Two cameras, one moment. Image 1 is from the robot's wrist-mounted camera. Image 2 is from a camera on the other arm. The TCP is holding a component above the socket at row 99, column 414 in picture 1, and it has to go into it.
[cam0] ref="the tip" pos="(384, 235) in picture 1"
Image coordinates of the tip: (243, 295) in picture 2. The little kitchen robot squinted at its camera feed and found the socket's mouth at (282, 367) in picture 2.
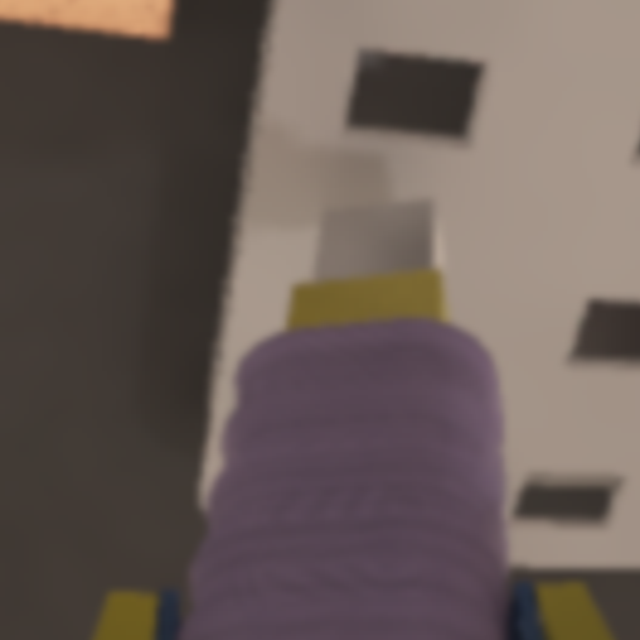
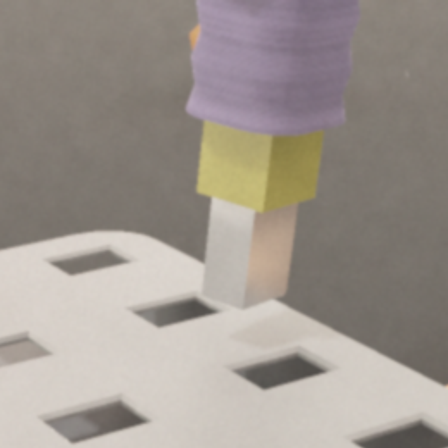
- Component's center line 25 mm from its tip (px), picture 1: (373, 370)
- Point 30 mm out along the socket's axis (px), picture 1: (437, 258)
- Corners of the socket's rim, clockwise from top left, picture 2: (228, 366), (298, 347), (335, 368), (265, 387)
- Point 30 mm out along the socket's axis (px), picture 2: (284, 194)
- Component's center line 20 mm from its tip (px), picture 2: (257, 183)
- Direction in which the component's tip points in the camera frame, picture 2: [-0.09, 0.89, 0.44]
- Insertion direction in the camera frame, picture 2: [0.02, 0.89, 0.45]
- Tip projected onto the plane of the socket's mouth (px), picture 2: (243, 339)
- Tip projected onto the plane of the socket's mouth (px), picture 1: (380, 194)
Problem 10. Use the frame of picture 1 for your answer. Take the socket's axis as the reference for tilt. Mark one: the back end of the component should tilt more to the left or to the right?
right
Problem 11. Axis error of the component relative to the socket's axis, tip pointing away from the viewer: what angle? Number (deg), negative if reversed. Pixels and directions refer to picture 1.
4
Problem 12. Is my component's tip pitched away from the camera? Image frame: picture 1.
Yes.
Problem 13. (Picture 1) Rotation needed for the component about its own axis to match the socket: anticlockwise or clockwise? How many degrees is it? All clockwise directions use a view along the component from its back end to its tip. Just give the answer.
19° clockwise
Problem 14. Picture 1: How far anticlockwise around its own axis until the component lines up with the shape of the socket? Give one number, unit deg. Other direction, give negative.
-19
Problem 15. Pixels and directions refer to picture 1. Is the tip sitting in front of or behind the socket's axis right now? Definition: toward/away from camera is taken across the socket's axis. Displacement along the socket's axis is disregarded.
Behind
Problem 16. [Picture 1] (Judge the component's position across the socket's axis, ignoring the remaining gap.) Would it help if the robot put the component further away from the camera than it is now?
No
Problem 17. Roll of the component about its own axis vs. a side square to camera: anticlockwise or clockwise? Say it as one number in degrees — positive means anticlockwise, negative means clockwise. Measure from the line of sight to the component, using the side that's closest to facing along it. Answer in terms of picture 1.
12
